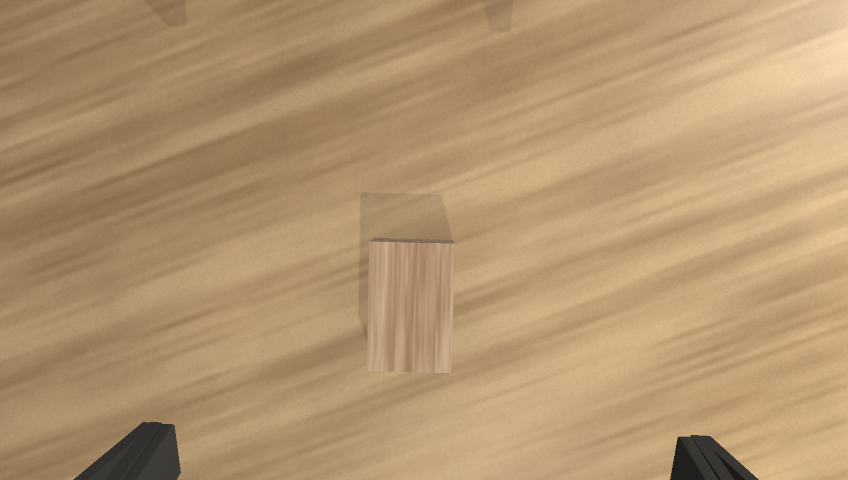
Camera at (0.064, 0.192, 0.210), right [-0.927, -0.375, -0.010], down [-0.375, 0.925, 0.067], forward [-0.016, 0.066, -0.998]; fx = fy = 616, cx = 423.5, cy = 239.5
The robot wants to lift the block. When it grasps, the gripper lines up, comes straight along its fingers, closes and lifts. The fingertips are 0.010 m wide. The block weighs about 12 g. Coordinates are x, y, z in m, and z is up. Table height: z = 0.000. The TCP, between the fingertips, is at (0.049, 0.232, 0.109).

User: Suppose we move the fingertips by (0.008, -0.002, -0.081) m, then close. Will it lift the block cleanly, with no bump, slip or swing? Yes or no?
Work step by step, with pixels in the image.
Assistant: Open fingertips: (265, 320) and (543, 327)
Their height above the table: 0.028 m
Way in: clear.
Between the pads: nothing. They close 0.010 m short of it.
Answer: No

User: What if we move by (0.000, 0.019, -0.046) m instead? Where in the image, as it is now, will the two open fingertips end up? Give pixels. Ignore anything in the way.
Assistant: (229, 440) and (567, 448)

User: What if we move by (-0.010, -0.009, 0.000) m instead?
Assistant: (255, 421) and (751, 432)
